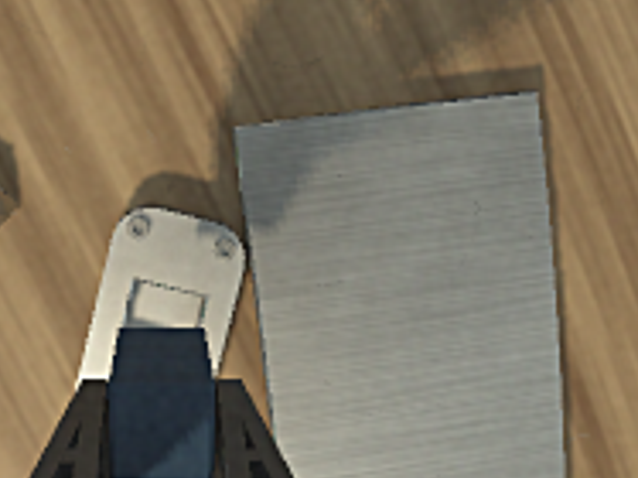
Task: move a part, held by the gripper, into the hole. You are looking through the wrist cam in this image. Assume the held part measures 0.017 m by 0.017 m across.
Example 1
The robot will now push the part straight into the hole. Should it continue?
No. Roll the part 14° clockwise, as seen from its rear end. Then slide it straight in.
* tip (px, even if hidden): [161, 367]
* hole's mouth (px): [161, 324]
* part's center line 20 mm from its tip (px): [161, 394]
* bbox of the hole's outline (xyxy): [117, 280, 205, 367]
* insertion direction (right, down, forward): [0.02, -0.19, 0.98]
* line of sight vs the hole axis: 12°
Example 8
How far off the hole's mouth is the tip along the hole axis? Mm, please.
Unclear from nearly end-on: roughly 29 to 56 mm. A side view would help.
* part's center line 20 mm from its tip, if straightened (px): [161, 394]
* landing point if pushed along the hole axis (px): [161, 324]
